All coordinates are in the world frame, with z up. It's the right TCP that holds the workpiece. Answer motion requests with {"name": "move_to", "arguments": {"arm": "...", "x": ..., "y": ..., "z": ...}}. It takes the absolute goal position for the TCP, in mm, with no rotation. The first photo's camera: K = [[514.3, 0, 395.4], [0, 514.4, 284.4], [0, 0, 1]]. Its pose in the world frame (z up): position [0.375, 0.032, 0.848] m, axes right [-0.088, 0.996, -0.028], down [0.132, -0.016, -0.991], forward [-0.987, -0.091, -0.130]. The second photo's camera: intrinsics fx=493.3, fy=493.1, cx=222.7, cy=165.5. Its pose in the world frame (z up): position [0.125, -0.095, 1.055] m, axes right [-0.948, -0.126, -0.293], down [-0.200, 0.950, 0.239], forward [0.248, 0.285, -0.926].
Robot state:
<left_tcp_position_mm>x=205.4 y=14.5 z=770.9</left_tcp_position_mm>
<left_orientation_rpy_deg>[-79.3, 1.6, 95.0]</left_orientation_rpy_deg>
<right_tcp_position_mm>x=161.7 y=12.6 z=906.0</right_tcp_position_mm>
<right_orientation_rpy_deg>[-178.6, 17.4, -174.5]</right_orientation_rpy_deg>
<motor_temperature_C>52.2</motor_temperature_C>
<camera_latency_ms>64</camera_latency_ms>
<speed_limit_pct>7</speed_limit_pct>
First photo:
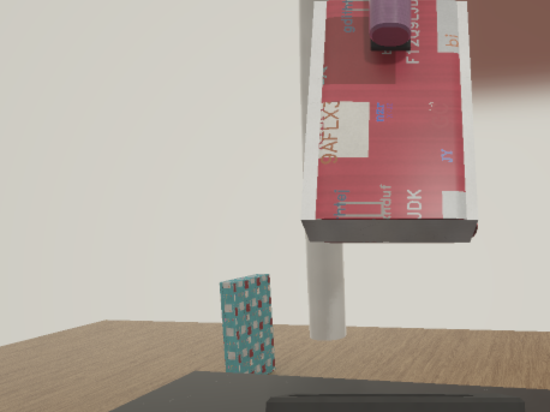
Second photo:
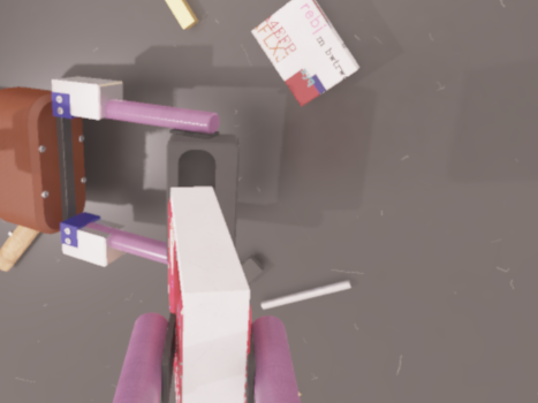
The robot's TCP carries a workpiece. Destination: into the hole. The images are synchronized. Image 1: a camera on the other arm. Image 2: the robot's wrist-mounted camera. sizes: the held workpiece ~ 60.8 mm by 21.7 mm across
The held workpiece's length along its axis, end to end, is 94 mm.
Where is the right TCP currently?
x=161.7 y=12.6 z=906.0
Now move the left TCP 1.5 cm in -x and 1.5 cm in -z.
{"name": "move_to", "arguments": {"arm": "left", "x": 190.4, "y": 14.5, "z": 755.9}}
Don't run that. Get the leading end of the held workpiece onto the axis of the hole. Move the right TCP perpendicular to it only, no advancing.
{"name": "move_to", "arguments": {"arm": "right", "x": 161.9, "y": 9.3, "z": 906.1}}
